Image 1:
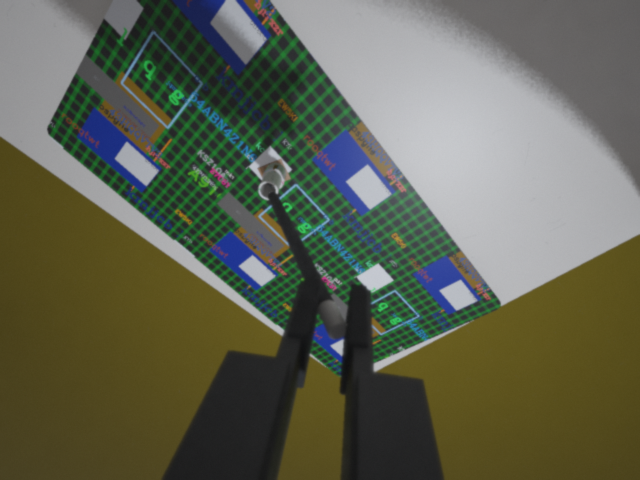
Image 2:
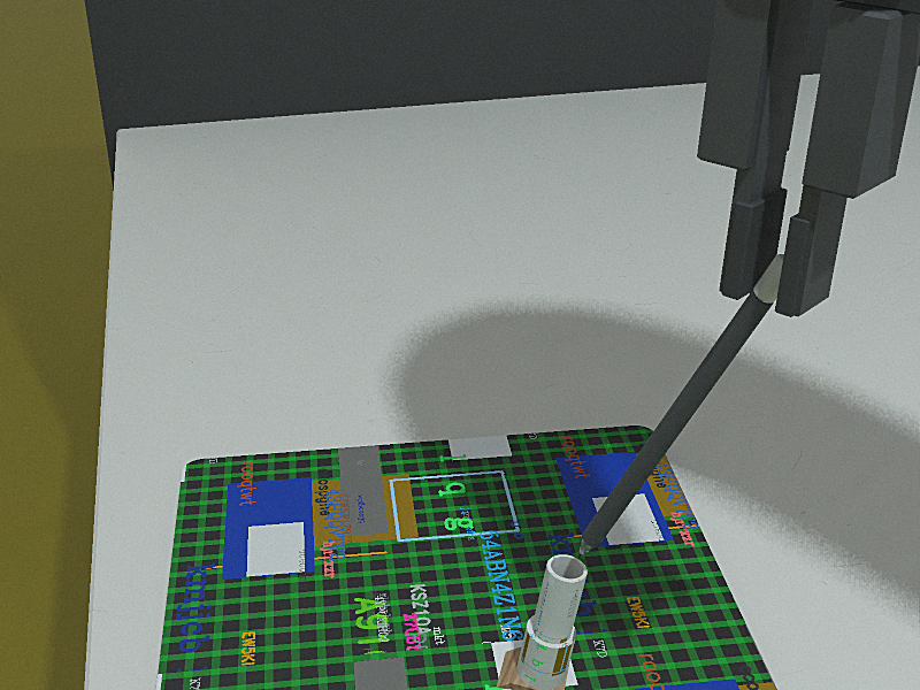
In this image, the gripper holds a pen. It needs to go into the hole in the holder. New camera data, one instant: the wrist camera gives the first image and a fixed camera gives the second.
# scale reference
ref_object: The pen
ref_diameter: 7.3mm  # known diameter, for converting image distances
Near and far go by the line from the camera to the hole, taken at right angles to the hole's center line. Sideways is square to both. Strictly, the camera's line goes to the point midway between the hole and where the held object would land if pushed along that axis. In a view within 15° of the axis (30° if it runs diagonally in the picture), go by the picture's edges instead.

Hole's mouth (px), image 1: (268, 190)
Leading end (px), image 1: (270, 191)
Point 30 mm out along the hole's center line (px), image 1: (261, 204)
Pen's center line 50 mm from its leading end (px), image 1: (283, 219)
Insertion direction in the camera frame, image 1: [-0.04, -0.46, 0.89]
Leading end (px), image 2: (578, 556)
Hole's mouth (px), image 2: (567, 567)
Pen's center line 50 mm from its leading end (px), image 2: (640, 469)
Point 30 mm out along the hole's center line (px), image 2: (583, 502)
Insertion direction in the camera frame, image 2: [-0.15, 0.85, 0.51]
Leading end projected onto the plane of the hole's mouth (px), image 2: (575, 569)
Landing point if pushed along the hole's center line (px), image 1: (271, 189)
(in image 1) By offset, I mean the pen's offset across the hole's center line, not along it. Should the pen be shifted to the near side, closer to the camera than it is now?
No
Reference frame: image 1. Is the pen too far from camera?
No
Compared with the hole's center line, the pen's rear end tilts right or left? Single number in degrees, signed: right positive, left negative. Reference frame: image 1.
16
